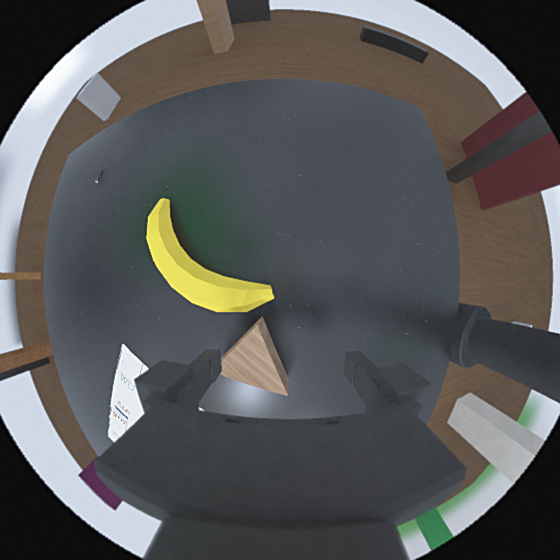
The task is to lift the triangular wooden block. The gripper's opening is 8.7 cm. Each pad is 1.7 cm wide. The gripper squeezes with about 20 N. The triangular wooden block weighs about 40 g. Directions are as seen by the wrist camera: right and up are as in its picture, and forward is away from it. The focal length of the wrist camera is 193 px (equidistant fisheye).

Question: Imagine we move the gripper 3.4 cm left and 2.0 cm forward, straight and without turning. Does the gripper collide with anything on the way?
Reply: No.

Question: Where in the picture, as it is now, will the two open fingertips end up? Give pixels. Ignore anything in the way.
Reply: [191, 347] and [295, 353]
